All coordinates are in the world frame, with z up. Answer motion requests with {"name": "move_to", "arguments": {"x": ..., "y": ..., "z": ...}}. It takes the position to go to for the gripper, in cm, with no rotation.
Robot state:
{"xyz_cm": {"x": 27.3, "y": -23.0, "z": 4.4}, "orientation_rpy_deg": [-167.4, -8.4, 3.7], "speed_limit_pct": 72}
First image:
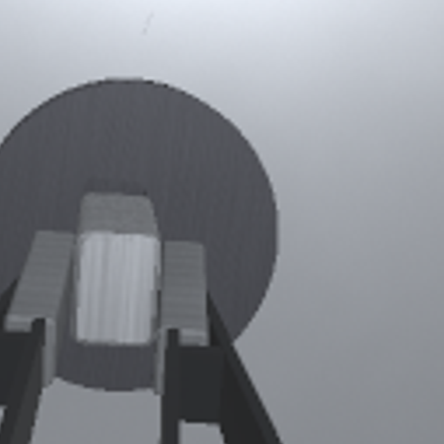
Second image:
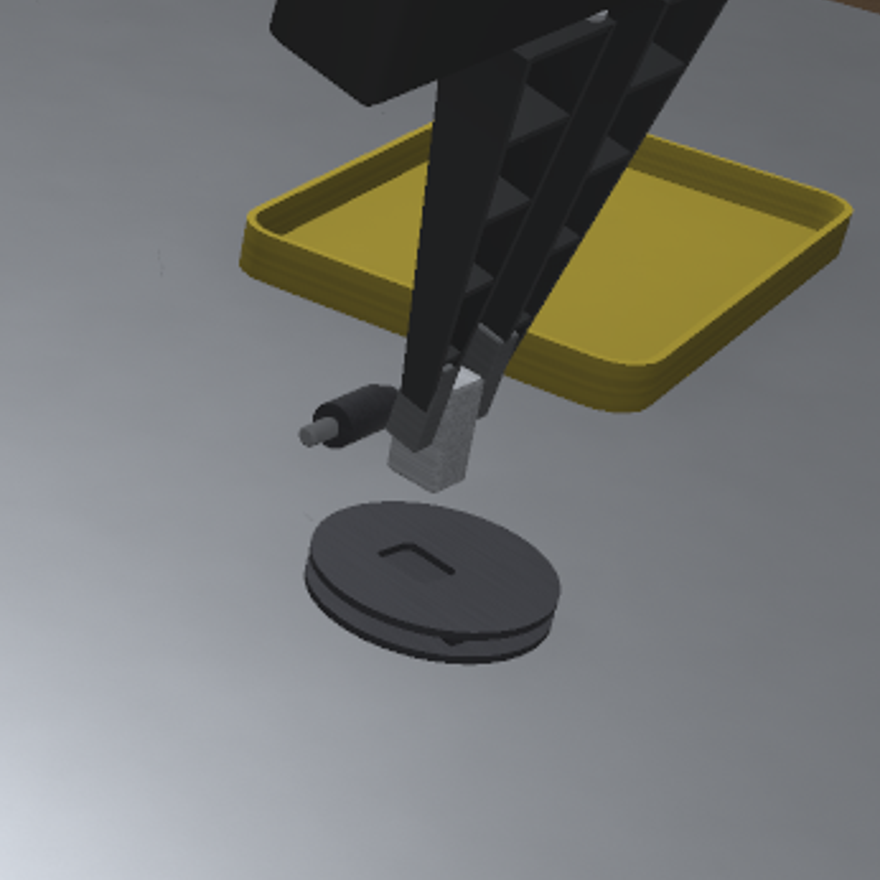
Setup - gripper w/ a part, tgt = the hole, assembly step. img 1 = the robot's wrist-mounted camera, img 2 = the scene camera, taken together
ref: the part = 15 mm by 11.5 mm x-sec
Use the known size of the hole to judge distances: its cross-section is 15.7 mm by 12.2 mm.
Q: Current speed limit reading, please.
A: 72%
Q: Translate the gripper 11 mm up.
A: {"name": "move_to", "arguments": {"x": 27.3, "y": -23.0, "z": 5.5}}
